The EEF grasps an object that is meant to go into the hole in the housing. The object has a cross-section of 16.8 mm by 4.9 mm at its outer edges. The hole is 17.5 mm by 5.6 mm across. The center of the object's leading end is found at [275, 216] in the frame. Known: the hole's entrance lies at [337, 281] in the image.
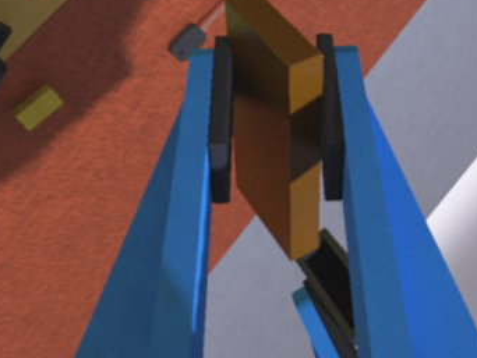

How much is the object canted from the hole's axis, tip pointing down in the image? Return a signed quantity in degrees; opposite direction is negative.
13.2

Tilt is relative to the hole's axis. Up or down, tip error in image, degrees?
Down 13.2°

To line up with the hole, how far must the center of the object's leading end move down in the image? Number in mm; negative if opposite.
0.1

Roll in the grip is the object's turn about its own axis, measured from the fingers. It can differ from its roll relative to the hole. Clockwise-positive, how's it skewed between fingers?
-30.1°

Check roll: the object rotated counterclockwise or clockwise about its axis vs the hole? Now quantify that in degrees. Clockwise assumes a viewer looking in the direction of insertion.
1.7° counterclockwise

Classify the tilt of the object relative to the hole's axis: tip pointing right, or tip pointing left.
left

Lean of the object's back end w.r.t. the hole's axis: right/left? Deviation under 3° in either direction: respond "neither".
right

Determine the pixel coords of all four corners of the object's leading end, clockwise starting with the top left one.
[236, 187], [262, 175], [318, 248], [290, 262]

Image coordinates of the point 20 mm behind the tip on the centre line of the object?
[273, 125]

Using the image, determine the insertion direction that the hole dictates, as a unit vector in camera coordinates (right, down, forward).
[0.40, 0.61, 0.68]

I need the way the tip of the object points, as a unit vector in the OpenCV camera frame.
[0.02, 0.82, 0.57]

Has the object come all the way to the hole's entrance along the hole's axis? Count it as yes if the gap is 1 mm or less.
no

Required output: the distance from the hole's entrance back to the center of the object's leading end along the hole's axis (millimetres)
27.8

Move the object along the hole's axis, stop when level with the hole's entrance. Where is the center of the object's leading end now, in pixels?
[336, 280]

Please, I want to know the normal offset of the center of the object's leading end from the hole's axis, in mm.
0.2
